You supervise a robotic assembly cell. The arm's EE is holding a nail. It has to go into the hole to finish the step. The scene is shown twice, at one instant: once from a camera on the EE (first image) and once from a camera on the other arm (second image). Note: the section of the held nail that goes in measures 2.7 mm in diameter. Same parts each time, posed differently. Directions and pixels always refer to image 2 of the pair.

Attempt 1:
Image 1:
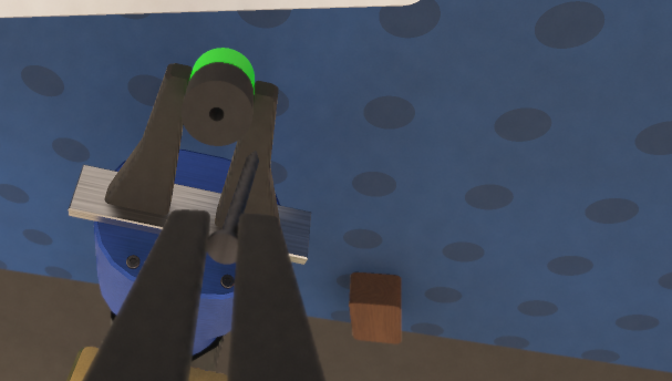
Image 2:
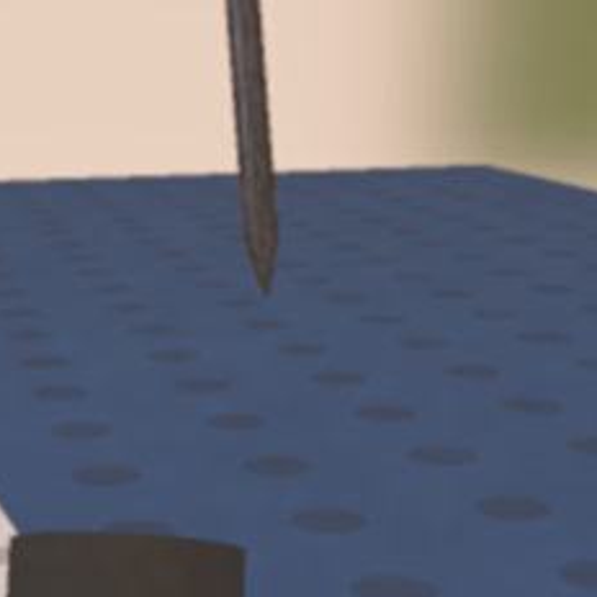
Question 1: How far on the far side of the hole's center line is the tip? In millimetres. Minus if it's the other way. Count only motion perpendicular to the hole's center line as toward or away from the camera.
2.5
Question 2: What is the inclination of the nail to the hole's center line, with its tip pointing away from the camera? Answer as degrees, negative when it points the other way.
1
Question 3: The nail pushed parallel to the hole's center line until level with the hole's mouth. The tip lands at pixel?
[252, 554]
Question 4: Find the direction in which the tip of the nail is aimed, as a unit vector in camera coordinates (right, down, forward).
[0.07, 1.00, -0.04]

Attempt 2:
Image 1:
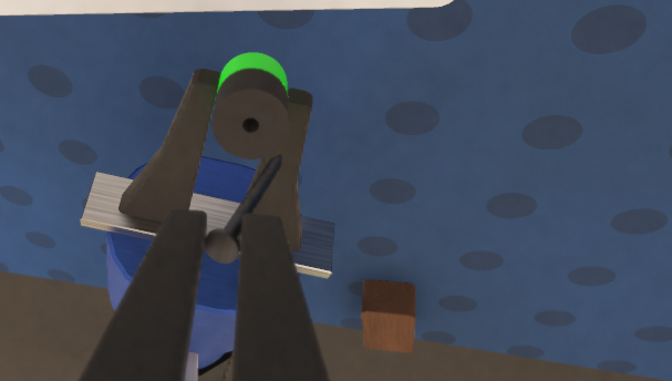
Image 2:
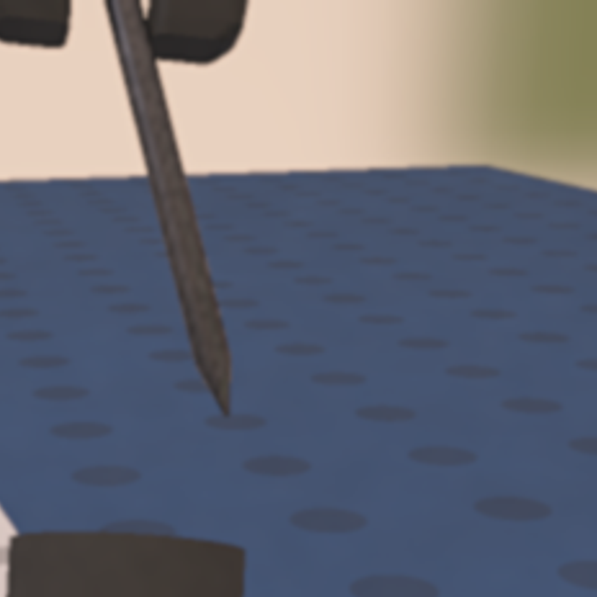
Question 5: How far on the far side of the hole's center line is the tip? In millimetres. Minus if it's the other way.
-0.6
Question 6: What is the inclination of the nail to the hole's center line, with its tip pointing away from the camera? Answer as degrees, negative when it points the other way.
3
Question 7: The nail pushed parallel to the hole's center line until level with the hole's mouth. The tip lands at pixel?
[220, 549]
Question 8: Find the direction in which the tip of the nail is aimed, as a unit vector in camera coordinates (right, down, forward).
[0.24, 0.97, -0.02]

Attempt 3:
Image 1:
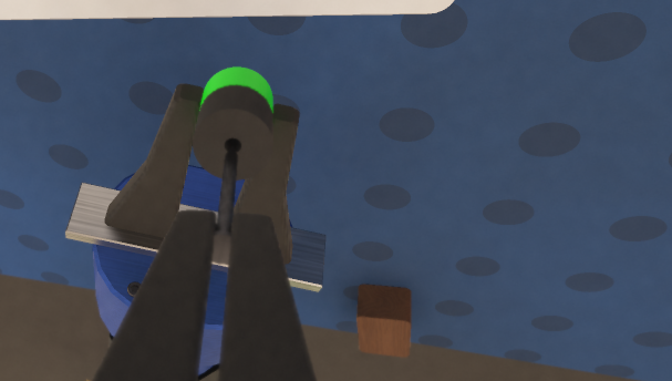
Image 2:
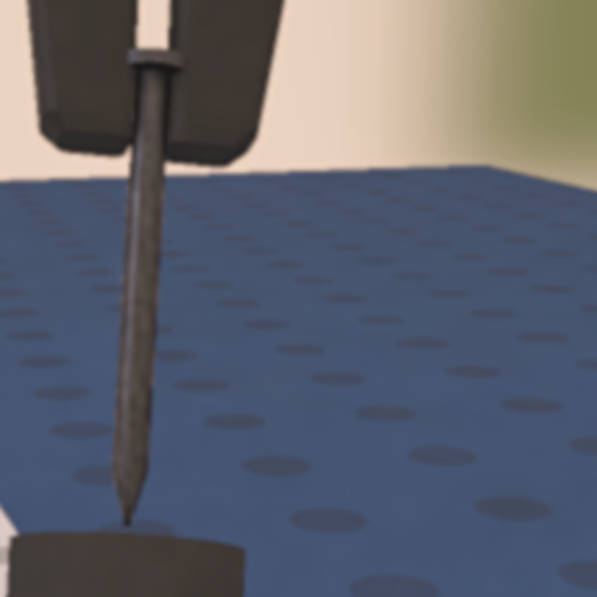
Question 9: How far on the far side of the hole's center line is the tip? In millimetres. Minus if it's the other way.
0.3
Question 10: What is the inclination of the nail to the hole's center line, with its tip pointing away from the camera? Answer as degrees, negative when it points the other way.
0
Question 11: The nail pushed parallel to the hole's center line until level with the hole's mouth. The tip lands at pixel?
[126, 545]
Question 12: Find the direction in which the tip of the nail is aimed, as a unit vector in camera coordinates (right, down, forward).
[-0.06, 1.00, -0.05]
